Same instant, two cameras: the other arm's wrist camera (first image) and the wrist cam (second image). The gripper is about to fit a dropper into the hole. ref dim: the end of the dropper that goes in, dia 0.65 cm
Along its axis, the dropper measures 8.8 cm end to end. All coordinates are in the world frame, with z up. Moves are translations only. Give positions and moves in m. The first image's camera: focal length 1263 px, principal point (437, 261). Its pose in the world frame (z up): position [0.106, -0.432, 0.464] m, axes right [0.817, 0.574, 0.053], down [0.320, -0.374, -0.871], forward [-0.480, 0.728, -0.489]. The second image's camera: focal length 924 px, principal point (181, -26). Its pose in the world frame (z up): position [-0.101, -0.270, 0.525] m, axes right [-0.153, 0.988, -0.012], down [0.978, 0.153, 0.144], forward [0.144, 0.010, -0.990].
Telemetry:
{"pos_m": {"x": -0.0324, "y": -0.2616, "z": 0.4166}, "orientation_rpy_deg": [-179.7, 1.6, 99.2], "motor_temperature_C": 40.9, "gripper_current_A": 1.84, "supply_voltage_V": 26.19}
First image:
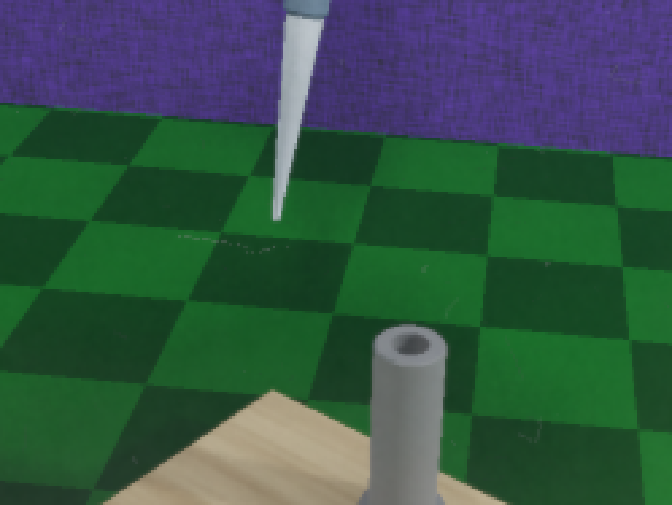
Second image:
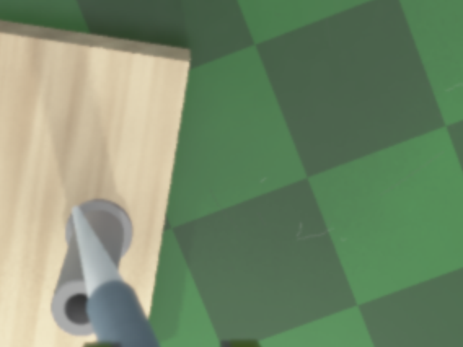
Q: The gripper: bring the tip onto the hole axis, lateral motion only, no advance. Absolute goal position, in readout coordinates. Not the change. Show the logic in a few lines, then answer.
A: Now at {"x": -0.0324, "y": -0.2616, "z": 0.4166}
Move by {"x": 0.0287, "y": 0.0030, "z": 0.0000}
x: -0.0324 + 0.0287 = -0.0037
y: -0.2616 + 0.0030 = -0.2586
z: 0.4166 + 0.0000 = 0.4166
Answer: {"x": -0.0037, "y": -0.2586, "z": 0.4166}

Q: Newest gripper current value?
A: 1.84 A
